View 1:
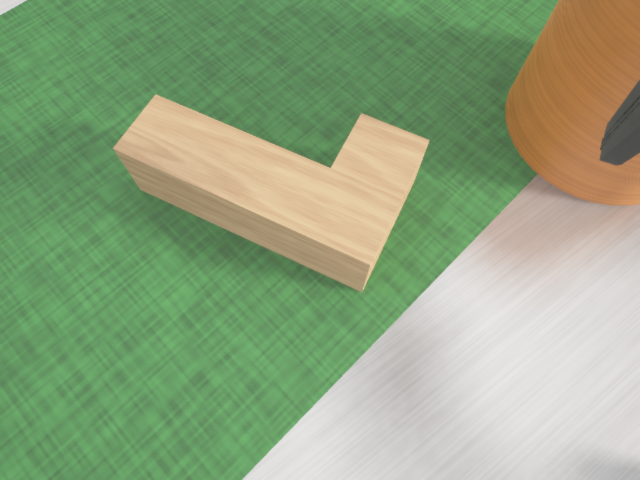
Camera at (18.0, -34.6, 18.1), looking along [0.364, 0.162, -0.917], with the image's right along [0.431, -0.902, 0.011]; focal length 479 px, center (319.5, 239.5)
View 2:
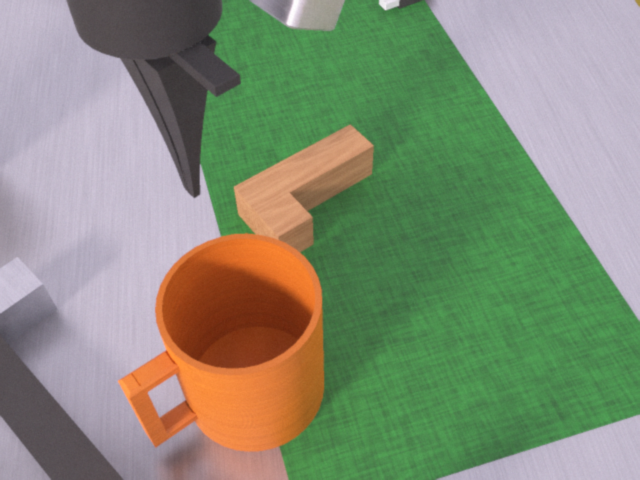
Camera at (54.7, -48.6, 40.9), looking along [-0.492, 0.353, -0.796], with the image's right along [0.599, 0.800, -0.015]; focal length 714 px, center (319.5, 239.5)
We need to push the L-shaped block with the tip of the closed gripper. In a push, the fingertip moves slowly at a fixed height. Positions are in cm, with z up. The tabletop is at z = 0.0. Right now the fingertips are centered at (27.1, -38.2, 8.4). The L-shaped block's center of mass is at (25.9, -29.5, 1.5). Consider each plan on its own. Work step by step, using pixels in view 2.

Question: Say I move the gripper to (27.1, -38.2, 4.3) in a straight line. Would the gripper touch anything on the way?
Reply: Path of the gripper's tip: (192, 192) to (202, 233)
Height above the table: 8.4 cm to 4.3 cm
Nothing is in the way.
Answer: No

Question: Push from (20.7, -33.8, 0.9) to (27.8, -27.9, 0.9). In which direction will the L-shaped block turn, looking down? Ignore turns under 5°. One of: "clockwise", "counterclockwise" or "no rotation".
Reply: Center of mass: (301, 189)
Path: (214, 180) to (333, 200)
The line of the push goes through the center of mass.
The fingertip meets that side 40° from head-on, so it slides along it, and the force ends up right of the center of mass.
That turns it counterclockwise.
Answer: counterclockwise
